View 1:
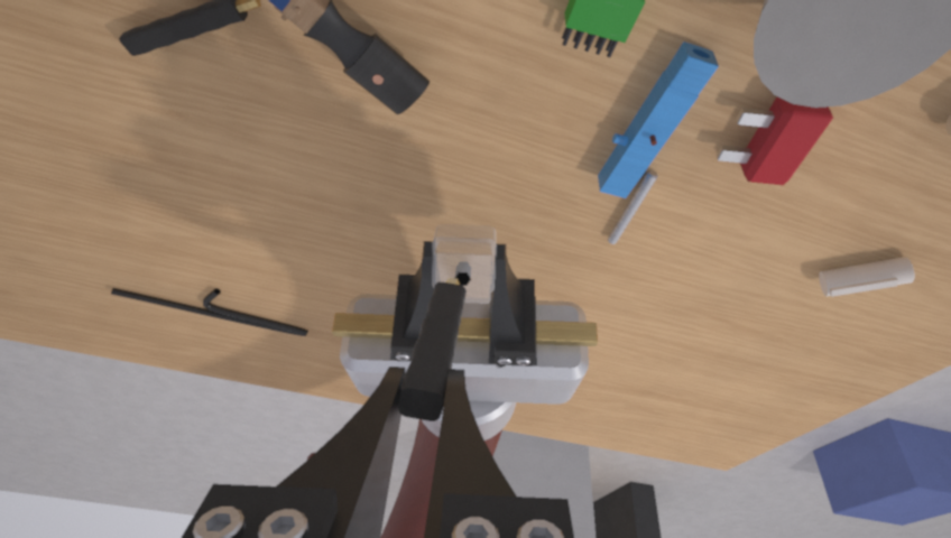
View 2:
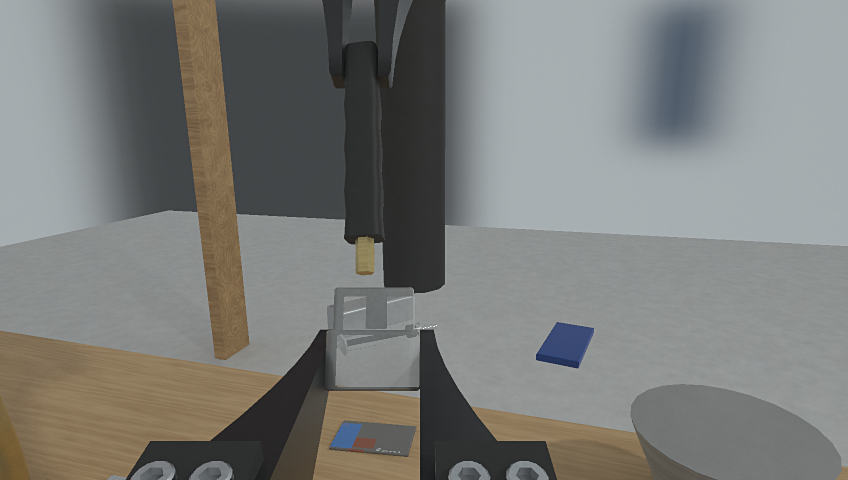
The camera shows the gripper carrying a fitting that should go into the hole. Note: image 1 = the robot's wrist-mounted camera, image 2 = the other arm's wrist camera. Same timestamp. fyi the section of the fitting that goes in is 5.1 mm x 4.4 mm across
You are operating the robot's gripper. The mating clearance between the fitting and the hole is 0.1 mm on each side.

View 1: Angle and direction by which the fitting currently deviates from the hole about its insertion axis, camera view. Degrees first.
7° clockwise

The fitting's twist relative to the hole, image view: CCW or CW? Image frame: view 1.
CW

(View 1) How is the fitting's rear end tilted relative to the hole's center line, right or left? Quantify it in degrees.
Left, 3°

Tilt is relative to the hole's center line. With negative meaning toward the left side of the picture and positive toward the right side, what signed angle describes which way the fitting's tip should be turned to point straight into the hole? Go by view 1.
-3°
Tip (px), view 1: (452, 283)
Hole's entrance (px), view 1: (462, 279)
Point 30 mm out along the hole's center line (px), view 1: (458, 323)
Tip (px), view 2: (365, 273)
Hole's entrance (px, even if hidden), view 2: (376, 292)
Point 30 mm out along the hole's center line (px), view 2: (378, 182)
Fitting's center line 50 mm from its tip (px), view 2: (362, 104)
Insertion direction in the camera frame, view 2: [0.00, 0.98, -0.22]
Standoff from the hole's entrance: 5.0 mm
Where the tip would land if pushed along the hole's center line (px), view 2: (364, 292)
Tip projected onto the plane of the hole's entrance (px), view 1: (453, 277)
